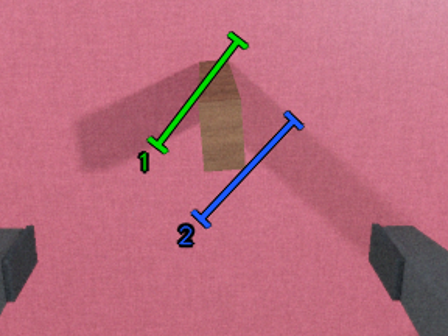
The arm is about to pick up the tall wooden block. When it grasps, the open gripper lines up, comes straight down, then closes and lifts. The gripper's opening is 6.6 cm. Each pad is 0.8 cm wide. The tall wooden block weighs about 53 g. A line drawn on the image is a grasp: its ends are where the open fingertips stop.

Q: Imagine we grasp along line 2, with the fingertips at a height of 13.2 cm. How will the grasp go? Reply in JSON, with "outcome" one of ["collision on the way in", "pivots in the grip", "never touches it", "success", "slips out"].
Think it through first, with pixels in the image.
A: Open fingertips: (201, 219) and (293, 120)
Way in: clear.
Between the pads: nothing. They close 0.3 cm short of it.
Answer: {"outcome": "never touches it"}
